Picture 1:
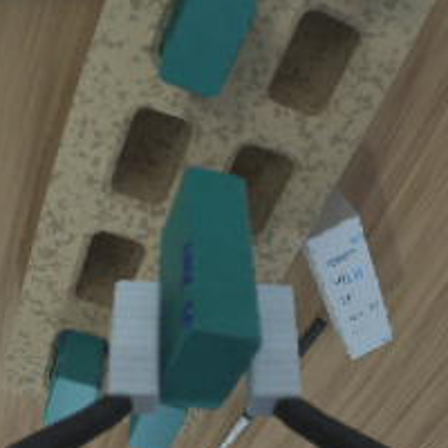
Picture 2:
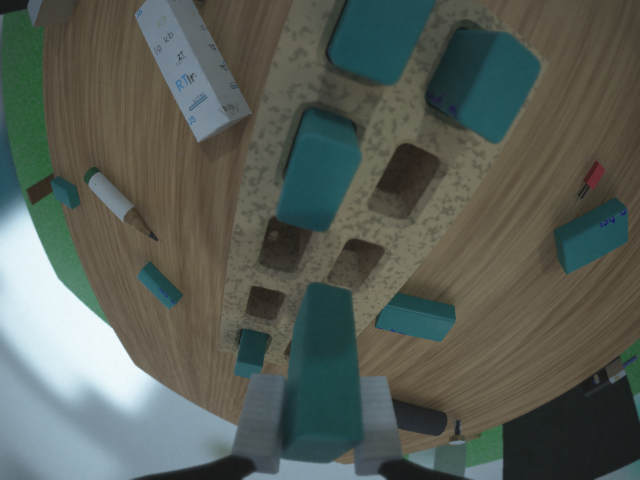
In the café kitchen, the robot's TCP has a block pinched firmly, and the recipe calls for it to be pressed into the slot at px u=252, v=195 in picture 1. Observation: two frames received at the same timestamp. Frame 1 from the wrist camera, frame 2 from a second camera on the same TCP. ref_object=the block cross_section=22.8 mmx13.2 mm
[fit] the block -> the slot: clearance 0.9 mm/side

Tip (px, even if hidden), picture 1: (201, 210)
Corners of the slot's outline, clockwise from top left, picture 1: (243, 143), (299, 164), (259, 243), (206, 225)
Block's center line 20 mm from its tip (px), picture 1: (202, 276)
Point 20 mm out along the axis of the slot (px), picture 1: (259, 236)
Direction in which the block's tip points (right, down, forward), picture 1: [-0.02, -0.78, 0.63]
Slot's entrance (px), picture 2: (283, 251)
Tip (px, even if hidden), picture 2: (320, 311)
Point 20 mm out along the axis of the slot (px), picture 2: (275, 298)
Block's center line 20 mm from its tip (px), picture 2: (319, 366)
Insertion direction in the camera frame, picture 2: [0.02, -0.65, 0.76]
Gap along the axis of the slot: 20.0 mm
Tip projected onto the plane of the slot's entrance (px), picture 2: (321, 264)
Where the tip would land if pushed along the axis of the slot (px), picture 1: (199, 171)

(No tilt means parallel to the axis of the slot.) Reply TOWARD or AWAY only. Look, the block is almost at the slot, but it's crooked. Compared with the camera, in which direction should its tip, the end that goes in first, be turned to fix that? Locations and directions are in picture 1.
AWAY

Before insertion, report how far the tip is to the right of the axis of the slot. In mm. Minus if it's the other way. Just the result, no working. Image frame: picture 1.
-12.1

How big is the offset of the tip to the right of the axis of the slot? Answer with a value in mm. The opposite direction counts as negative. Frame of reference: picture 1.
-12.1

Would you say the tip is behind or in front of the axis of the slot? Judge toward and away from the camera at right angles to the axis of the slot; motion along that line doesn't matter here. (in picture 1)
In front

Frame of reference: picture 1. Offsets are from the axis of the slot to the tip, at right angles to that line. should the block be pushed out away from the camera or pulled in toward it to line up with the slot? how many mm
pushed out away from the camera, 8.3 mm

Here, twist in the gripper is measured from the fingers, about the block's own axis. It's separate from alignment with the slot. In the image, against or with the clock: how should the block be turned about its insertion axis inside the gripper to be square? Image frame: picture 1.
against the clock

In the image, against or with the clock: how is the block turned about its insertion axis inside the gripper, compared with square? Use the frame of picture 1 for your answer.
with the clock

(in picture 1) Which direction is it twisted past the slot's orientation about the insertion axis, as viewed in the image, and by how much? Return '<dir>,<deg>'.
counterclockwise,3

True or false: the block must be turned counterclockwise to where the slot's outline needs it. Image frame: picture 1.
False

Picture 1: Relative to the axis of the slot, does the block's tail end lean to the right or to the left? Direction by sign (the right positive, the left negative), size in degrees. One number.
-1
